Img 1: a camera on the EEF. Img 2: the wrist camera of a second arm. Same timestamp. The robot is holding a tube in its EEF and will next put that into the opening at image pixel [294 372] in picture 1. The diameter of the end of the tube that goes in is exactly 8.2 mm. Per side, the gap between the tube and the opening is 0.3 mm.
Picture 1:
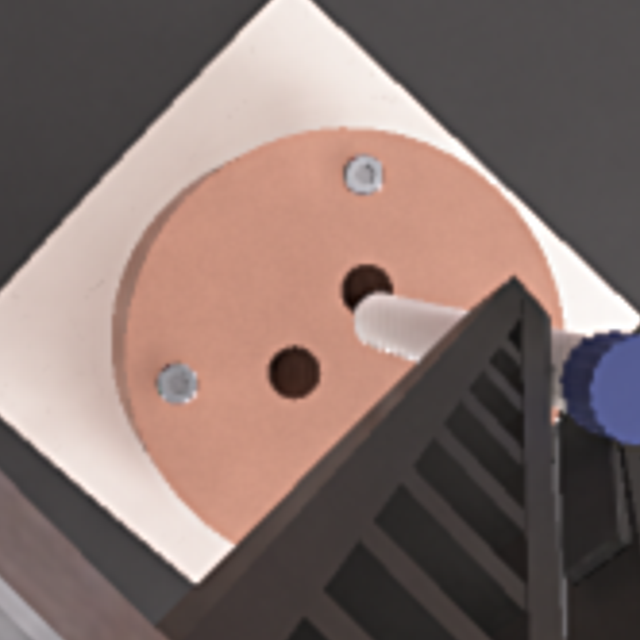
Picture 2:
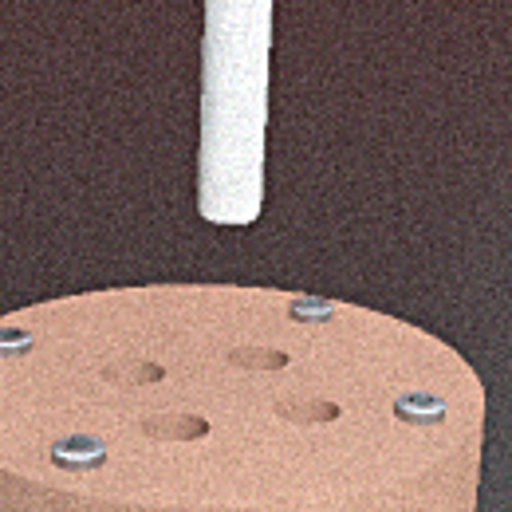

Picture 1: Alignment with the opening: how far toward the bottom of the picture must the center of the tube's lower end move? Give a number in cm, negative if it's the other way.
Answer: 0.91

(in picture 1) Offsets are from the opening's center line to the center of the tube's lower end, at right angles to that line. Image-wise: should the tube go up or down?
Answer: Down

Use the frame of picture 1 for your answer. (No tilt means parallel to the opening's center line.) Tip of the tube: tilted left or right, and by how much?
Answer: Left by 2°

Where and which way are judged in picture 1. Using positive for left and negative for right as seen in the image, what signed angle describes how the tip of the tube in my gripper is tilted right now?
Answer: 2°

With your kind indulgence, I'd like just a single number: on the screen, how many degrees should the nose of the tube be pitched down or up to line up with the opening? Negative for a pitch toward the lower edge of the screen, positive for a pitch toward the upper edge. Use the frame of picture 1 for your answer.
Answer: -2°

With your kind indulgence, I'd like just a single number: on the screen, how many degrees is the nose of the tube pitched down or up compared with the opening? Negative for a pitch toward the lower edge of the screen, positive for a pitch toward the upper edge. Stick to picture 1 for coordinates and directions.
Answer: +2°
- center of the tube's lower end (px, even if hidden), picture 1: (378,320)
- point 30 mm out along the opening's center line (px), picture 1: (330,386)
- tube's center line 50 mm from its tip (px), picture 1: (488,350)
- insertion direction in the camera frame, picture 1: [-0.34, 0.02, 0.94]
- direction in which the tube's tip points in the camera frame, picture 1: [-0.37, -0.02, 0.93]
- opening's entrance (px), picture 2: (133,373)
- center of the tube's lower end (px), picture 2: (228,213)
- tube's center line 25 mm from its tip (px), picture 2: (237,24)
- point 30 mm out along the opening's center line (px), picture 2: (134,155)
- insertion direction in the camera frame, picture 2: [-0.03, 0.92, 0.38]
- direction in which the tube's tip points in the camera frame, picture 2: [-0.04, 0.90, 0.43]
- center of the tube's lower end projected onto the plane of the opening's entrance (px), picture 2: (224,364)
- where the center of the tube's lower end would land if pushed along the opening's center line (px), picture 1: (349,316)
